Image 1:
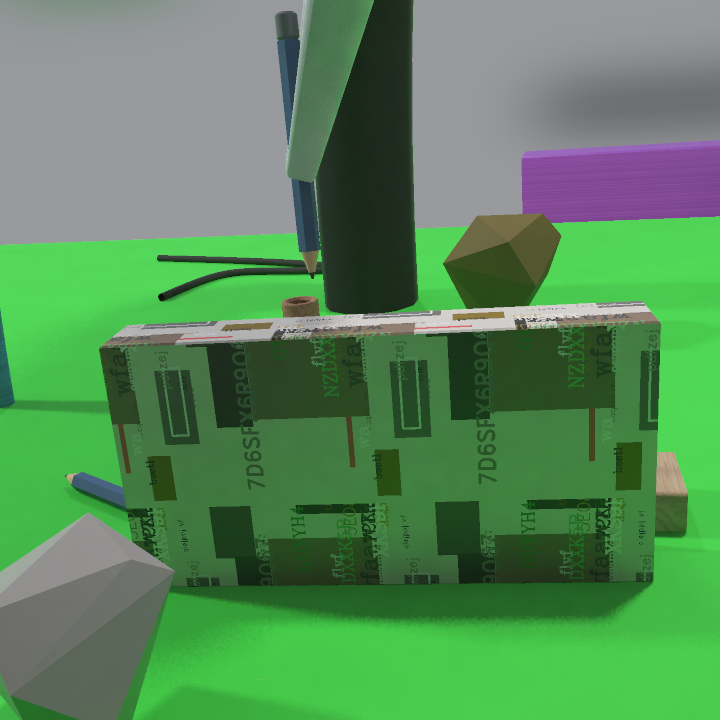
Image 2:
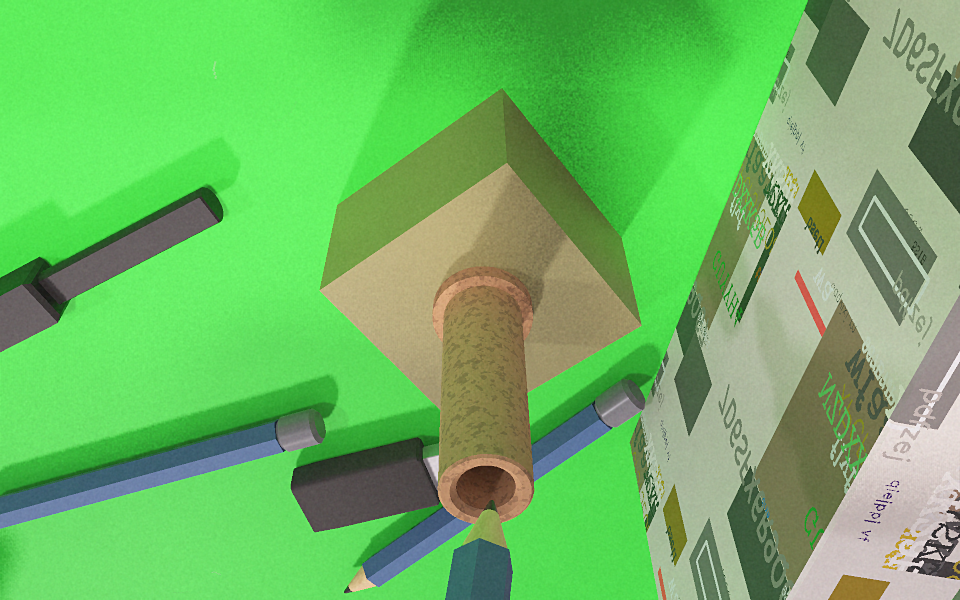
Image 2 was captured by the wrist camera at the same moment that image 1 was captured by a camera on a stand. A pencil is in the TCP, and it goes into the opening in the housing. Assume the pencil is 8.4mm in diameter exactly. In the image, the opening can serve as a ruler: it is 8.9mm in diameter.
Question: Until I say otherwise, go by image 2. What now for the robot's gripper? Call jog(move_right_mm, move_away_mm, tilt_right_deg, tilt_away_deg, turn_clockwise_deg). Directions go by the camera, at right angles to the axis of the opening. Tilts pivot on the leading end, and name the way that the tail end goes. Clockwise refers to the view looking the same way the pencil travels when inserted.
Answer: jog(-0.8, 5.7, 7, 0, 0)
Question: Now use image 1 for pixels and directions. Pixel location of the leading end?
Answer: (312, 279)
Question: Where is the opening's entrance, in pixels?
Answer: (299, 300)
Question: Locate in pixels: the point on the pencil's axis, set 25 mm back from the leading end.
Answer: (305, 213)
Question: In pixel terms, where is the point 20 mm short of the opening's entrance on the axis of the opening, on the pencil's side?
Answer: (294, 249)
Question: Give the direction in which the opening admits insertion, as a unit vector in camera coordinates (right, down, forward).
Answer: [0.08, 0.95, 0.30]
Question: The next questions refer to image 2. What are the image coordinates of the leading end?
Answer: (491, 502)
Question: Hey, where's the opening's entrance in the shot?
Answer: (486, 492)
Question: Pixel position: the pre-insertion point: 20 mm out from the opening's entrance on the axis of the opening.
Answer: (488, 598)
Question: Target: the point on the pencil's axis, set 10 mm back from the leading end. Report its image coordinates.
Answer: (484, 556)
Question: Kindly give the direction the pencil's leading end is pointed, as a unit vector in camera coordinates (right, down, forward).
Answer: [0.11, -0.55, 0.82]
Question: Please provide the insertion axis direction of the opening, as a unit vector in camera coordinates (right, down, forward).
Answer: [-0.01, -0.56, 0.83]
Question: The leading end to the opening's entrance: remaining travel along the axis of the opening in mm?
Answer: 7.9 mm
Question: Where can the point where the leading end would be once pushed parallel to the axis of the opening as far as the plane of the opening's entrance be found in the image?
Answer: (491, 463)
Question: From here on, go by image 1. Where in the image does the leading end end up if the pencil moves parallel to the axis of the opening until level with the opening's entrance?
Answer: (314, 299)
